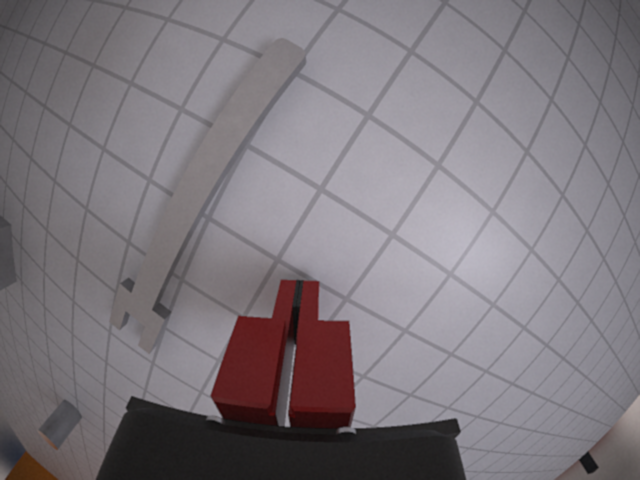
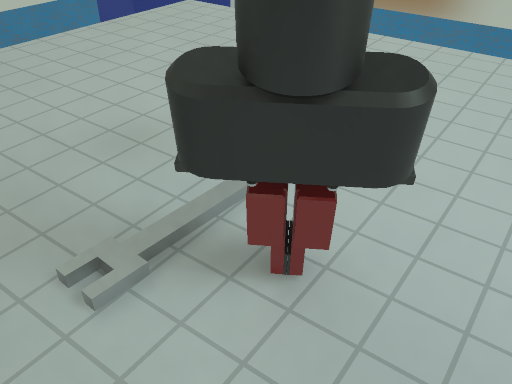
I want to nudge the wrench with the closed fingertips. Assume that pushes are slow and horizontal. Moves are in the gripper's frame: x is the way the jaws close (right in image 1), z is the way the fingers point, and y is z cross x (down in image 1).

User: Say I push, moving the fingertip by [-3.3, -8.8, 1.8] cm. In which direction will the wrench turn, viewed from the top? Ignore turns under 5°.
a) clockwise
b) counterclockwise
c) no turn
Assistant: b

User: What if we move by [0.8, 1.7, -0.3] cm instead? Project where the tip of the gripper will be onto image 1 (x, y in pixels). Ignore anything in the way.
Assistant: [317, 329]

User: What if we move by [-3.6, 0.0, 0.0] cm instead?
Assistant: [226, 295]

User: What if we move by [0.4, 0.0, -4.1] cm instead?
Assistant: [302, 371]

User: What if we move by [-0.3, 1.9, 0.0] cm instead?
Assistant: [296, 327]
